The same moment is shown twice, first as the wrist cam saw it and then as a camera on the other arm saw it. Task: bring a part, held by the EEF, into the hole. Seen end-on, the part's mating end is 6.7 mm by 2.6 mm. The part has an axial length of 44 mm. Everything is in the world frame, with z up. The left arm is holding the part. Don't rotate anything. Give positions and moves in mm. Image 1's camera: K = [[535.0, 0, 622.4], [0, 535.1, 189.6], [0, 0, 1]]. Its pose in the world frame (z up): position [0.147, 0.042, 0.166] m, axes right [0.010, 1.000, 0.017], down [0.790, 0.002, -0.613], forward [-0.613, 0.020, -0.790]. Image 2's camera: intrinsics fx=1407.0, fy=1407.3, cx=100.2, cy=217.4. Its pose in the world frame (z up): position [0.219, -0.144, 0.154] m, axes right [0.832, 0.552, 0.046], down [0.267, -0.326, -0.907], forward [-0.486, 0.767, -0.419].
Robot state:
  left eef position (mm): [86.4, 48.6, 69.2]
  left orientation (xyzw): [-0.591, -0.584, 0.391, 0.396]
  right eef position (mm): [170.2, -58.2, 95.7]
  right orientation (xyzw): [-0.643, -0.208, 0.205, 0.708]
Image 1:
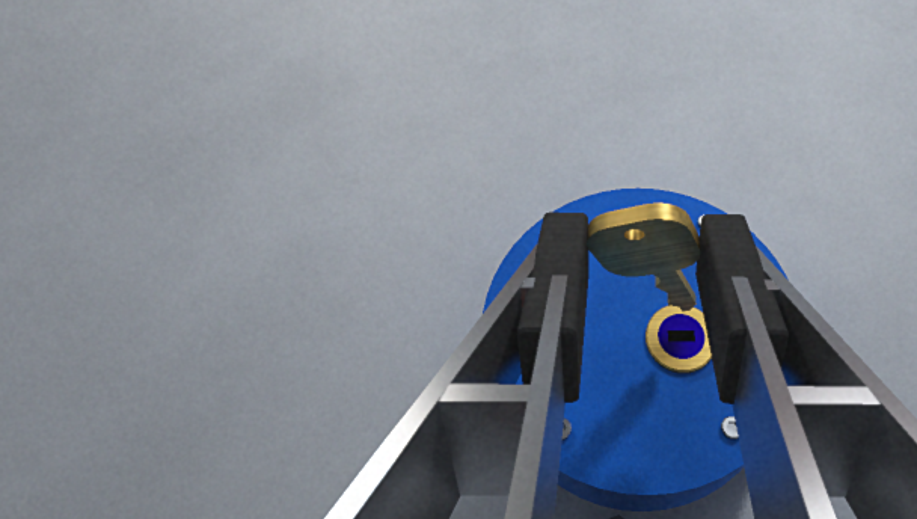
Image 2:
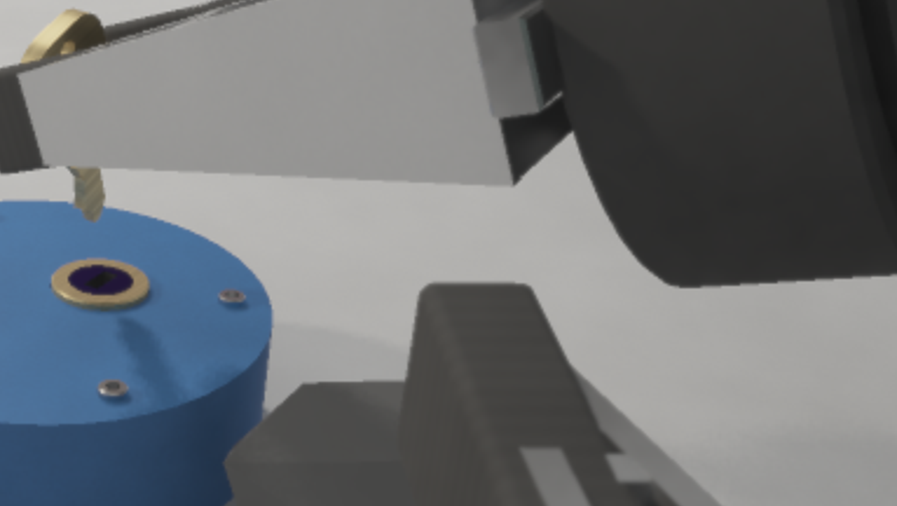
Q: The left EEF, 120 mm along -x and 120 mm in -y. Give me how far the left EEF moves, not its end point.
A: [-120.0, -120.0, 0.0]
